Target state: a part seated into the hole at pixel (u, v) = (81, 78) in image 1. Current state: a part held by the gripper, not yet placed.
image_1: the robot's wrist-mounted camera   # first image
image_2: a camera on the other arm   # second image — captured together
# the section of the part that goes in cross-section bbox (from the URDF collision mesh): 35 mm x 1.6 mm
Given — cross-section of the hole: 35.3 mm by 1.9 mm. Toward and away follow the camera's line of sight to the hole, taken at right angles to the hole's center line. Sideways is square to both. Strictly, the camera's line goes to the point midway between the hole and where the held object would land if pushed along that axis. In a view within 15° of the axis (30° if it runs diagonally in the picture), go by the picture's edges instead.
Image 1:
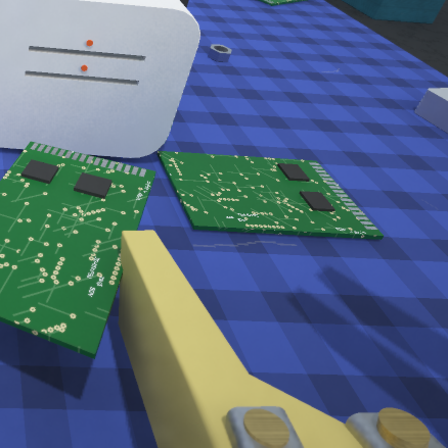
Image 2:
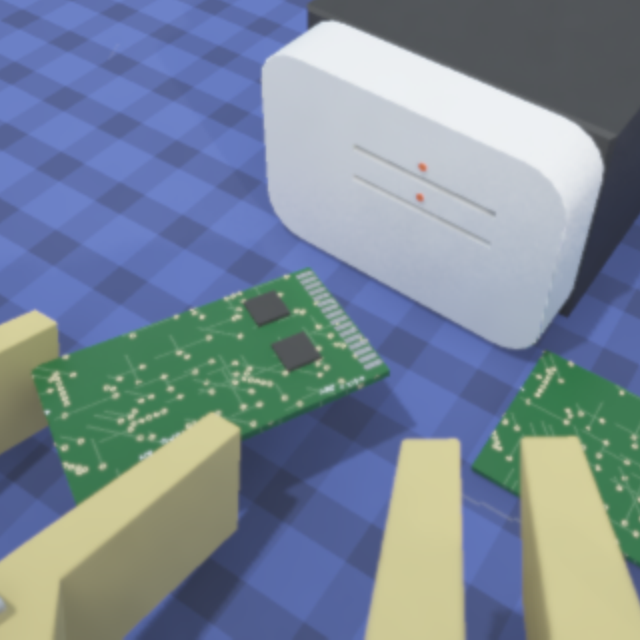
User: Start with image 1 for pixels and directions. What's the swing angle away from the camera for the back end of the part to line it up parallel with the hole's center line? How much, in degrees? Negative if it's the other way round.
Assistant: 12

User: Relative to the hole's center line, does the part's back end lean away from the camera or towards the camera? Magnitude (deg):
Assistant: towards, 12°

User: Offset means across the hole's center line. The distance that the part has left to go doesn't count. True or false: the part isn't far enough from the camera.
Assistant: False

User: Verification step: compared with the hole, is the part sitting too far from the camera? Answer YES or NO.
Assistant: YES

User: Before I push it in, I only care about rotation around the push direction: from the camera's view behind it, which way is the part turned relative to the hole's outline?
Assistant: Counterclockwise

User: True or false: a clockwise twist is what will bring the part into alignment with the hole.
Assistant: True

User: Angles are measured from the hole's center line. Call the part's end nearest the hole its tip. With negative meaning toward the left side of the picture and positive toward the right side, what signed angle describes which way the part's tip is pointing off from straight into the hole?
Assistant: +23°

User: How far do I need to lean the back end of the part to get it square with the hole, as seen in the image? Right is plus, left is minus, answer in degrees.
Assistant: 23°

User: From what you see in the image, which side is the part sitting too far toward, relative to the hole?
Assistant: The left

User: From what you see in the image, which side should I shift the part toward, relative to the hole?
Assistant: The right

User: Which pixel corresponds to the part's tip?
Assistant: [90, 157]

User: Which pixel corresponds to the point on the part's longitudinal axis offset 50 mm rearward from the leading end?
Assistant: [18, 288]

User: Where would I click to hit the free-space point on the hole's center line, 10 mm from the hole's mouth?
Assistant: [87, 95]

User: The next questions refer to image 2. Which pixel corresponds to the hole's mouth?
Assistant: [419, 209]

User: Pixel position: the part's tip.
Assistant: [347, 317]

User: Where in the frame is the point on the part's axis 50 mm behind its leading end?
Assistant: [98, 416]

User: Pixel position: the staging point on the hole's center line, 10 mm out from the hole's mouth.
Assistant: [392, 236]

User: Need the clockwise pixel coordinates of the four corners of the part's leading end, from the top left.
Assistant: [310, 266], [390, 369], [390, 375], [310, 271]

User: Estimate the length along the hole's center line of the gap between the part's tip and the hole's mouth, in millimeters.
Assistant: 25.8 mm

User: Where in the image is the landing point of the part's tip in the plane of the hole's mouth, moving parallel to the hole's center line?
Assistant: [417, 243]

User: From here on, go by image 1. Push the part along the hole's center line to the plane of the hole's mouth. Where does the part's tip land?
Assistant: [77, 106]
